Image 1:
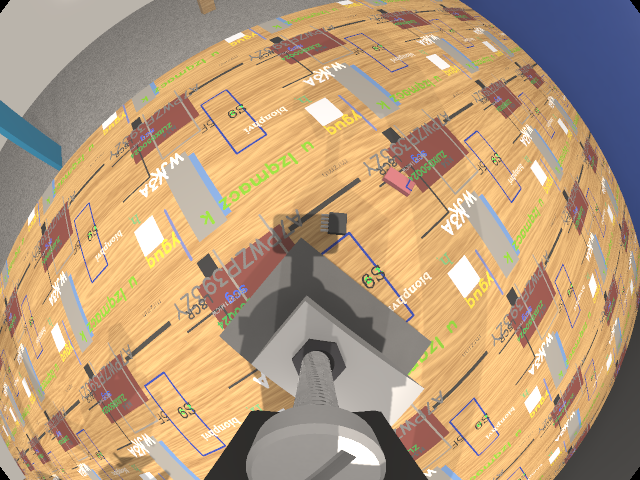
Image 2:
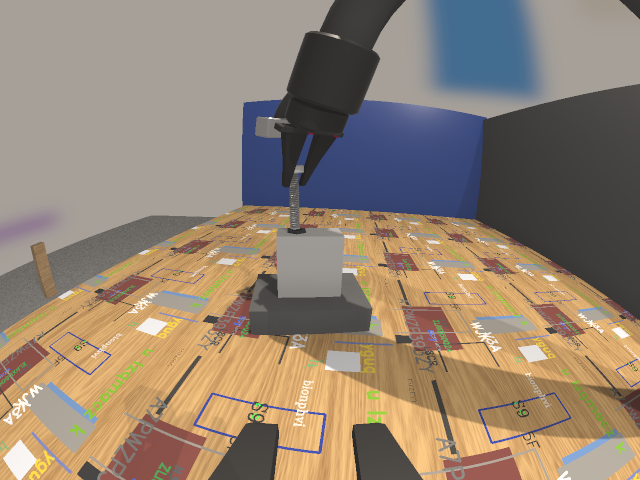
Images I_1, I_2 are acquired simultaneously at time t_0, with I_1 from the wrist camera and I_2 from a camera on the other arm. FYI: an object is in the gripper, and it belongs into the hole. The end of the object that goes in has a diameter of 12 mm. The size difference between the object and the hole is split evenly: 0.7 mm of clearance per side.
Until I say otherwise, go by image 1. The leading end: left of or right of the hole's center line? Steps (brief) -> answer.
Leading end at (315, 363), hole at (319, 364)
Gap along the axis ≈ 1.3 mm
Pushed straight in, it lands at (315, 362)
Its miss has a component of 3.2 px left
Scale that way ≈ 2.31 px/mm
Offset = 3.2 / 2.31 = 1.4 mm
=> Left
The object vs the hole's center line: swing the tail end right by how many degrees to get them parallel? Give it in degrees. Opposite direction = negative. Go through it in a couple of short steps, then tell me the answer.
Leading end at (315, 363)
50 mm back along its center line: (315, 419)
If it were straight, that would be at (322, 423)
The difference has a component of 5.8 px left
At about 4.25 px/mm, that's 5.8 / 4.25 = 1.4 mm
Its tail end leans asin(1.4 / 50) = 2° that way, so its leading end points right
=> 2
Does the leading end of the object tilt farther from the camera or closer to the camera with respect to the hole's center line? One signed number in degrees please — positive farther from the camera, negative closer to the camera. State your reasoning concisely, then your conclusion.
If it were straight, the object would be seen about 18° from end-on
It's seen about 17° from end-on
Its tail end leans 18 - 17 = 1° closer to the camera, so its leading end points farther from the camera
=> 1
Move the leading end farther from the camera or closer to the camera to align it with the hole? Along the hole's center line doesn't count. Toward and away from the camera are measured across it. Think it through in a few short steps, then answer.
Image 1: leading end at (315, 363), hole at (319, 364)
Image 2: leading end at (295, 228), hole at (296, 229)
Let g be the gap along the axis, d the offset away from image 1's camera, and s the offset to the right in image 1
s ≈ -1.4 mm
In image 1 it looks -0.6 mm out along the axis: 0.31 g + 0.95 d + 0.02 s = -0.6
In image 2 it looks 1.2 mm out along the axis: 0.97 g - 0.17 d + 0.18 s = 1.2
Solving: g = 1.3 mm, d = -1.0 mm
=> Farther
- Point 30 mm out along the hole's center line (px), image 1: (323, 391)
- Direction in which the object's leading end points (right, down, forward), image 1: [-0.02, 0.21, 0.98]
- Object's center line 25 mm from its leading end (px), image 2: (294, 207)
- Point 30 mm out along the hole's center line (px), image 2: (296, 203)
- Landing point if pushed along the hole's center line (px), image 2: (295, 229)
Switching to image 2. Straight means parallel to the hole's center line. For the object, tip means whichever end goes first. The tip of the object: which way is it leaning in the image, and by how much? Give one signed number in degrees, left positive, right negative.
-2°
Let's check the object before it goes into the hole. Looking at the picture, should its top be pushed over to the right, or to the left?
Right
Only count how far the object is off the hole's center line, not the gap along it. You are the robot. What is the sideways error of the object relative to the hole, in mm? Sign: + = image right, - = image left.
-1.7 mm
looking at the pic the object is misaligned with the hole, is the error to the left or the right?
to the left
